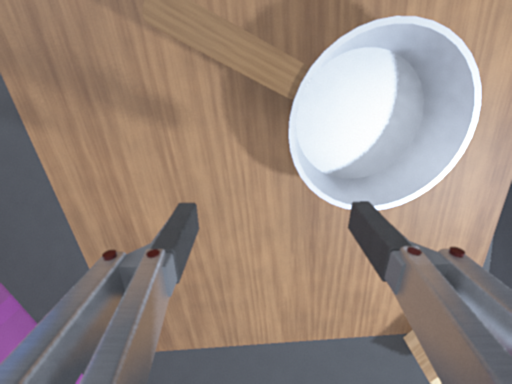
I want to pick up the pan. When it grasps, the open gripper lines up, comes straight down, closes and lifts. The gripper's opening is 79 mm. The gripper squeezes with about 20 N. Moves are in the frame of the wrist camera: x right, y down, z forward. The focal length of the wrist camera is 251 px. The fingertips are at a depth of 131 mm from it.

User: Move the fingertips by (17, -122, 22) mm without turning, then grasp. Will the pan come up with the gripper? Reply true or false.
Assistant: false
